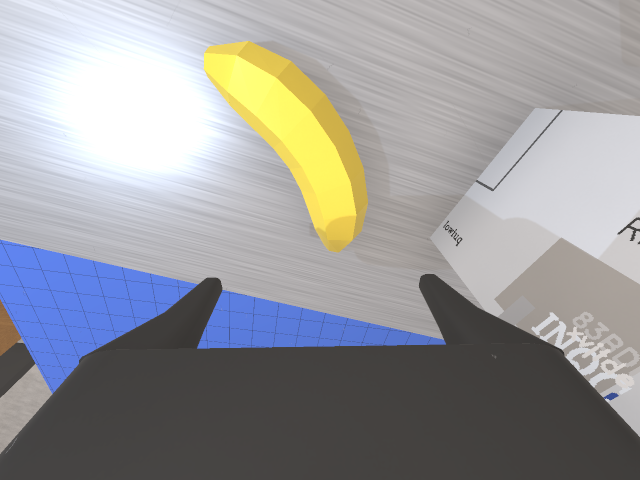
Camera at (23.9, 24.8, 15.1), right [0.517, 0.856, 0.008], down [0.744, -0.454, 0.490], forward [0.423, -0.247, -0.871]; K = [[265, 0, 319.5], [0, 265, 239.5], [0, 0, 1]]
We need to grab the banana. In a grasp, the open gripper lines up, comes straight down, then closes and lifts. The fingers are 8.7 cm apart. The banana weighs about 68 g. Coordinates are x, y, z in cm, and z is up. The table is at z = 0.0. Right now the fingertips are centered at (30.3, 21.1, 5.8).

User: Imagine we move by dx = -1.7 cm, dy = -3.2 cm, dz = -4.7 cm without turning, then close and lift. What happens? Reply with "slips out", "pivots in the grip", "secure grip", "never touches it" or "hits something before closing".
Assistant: hits something before closing
